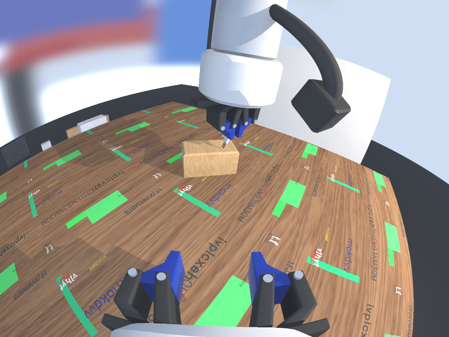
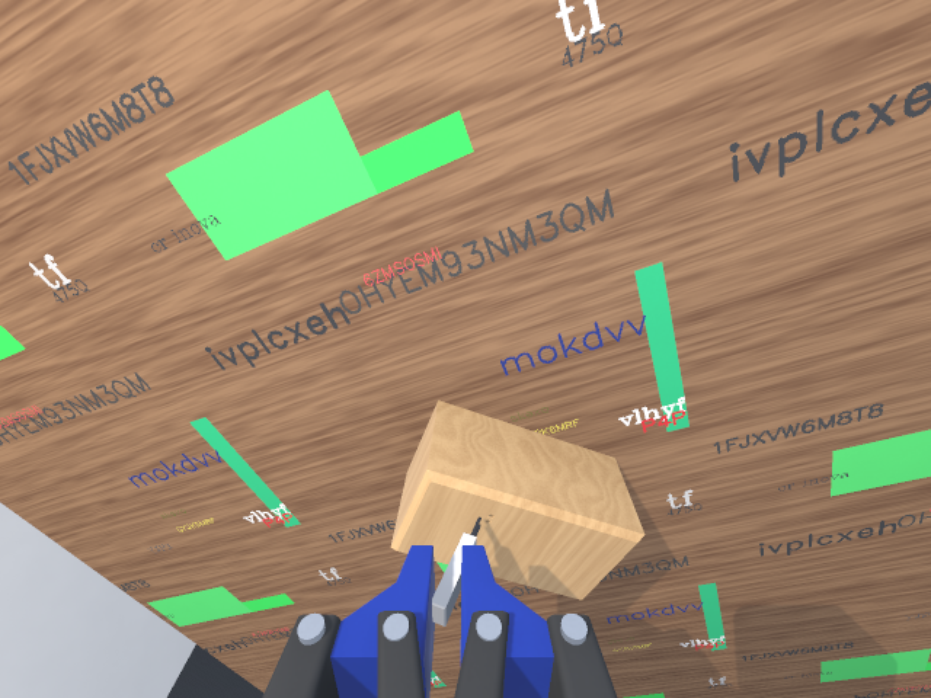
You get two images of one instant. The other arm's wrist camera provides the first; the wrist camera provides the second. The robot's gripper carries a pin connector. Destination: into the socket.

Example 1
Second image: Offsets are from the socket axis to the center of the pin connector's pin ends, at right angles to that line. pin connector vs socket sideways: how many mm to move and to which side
3 mm, right
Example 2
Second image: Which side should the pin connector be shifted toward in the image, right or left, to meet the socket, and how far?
Right, 3 mm
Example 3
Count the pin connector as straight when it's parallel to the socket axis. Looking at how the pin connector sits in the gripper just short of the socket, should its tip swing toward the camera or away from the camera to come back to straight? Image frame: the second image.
Its tip should swing 8° toward the camera.
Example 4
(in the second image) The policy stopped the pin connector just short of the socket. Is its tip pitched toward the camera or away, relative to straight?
Its tip is pitched away from the camera.
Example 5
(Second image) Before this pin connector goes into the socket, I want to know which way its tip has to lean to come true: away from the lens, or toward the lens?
Toward the lens
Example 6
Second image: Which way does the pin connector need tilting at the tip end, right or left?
Left
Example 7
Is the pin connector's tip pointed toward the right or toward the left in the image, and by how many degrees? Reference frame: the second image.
Toward the right, 18°
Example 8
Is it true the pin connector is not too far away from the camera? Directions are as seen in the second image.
Yes
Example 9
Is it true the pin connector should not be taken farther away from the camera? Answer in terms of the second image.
No
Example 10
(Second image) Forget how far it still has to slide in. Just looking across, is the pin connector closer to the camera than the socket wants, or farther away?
closer
